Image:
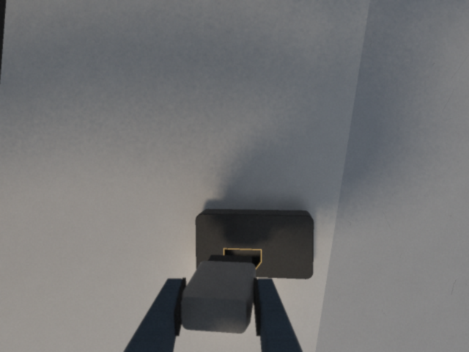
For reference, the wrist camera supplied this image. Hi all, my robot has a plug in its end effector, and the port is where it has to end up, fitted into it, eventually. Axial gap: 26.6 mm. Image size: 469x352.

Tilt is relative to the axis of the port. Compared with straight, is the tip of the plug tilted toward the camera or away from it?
The tip is tilted 3.5° toward the camera.
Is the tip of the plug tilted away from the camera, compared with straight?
No
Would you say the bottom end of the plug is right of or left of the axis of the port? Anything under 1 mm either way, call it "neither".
Left
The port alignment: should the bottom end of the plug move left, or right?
Right
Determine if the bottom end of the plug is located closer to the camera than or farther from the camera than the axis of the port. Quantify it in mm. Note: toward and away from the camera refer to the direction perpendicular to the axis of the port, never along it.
Closer, 3.3 mm
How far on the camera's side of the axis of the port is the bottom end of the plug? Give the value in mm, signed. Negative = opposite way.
3.3
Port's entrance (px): (242, 259)
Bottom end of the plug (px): (231, 265)
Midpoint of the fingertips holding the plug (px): (220, 287)
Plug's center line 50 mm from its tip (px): (214, 312)
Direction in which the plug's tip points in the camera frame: [0.13, -0.13, 0.98]
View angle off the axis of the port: 18.2 deg
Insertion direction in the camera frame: [0.12, -0.07, 0.99]
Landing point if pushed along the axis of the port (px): (236, 251)
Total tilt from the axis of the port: 3.5 deg
